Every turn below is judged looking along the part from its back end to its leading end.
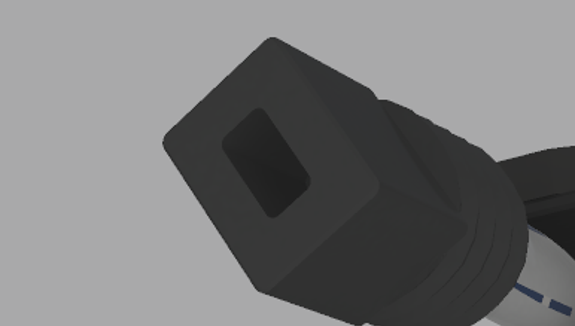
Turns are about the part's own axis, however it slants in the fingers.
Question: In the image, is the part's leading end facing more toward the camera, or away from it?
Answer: toward
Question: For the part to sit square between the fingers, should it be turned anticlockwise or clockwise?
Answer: anticlockwise
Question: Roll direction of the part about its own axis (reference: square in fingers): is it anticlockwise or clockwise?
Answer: clockwise
